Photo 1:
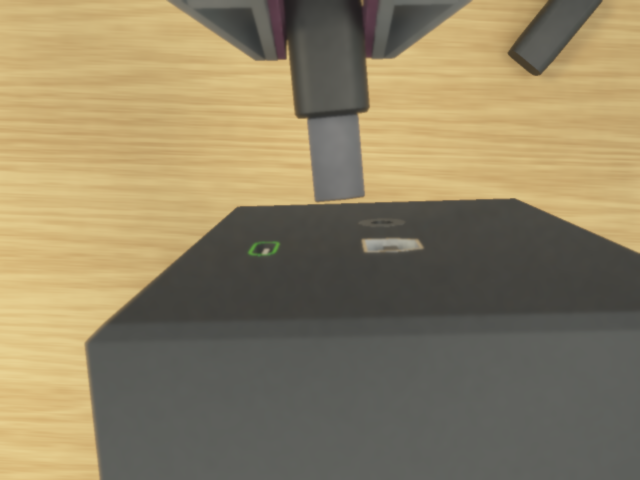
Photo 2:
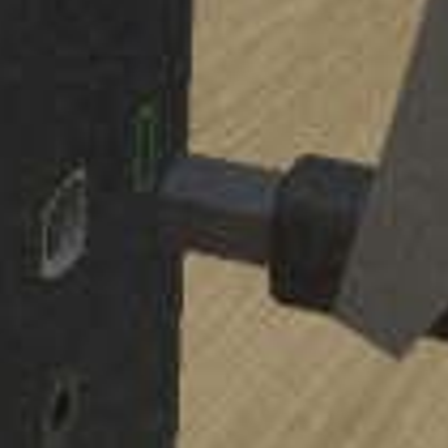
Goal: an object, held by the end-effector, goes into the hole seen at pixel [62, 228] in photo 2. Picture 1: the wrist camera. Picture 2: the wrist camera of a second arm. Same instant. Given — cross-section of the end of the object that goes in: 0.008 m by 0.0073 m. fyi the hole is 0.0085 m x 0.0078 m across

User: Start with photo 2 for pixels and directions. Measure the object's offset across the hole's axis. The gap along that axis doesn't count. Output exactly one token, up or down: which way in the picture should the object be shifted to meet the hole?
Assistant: down
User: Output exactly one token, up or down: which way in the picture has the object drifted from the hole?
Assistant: up
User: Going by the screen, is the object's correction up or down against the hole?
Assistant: The correction is down on the screen.
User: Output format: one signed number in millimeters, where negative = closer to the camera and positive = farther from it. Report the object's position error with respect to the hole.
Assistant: 6
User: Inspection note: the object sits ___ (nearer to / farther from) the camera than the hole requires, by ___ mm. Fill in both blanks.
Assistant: Farther from, 6 mm
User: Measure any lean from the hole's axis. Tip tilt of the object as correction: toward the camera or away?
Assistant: As correction, the tip should be tilted 3° away from the camera.
